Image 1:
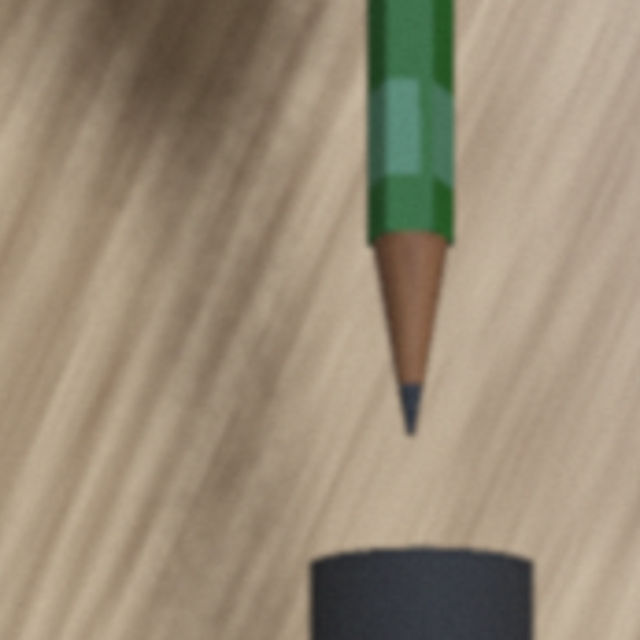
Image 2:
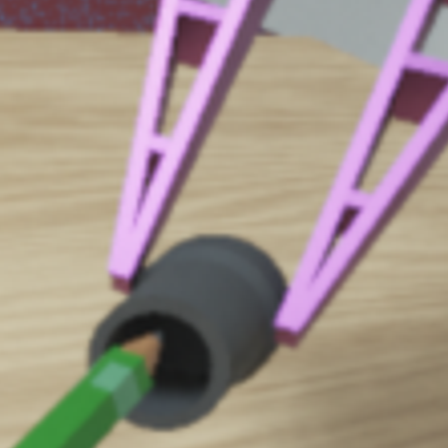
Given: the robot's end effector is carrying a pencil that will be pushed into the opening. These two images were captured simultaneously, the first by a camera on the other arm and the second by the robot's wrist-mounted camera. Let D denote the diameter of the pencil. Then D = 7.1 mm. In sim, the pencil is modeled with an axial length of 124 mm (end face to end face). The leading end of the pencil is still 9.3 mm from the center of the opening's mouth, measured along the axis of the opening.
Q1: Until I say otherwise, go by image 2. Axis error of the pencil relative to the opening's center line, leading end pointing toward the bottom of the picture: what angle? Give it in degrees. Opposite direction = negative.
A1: -3

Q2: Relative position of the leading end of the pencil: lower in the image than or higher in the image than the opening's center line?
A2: higher

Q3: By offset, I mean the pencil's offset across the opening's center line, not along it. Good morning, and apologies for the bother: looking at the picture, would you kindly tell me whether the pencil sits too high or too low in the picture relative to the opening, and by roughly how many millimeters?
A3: Too high, by 6.8 mm

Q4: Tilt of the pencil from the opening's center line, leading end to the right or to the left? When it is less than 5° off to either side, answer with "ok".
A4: ok
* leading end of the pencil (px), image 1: (410, 434)
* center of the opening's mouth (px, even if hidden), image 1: (421, 565)
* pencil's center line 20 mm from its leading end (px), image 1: (410, 189)
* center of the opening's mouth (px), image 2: (156, 364)
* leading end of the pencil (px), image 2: (159, 335)
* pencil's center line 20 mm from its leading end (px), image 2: (110, 388)
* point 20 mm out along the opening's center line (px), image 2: (111, 409)
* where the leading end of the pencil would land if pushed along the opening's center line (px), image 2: (178, 316)
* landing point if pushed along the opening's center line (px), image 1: (410, 551)

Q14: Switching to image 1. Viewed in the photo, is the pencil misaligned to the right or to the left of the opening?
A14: Left
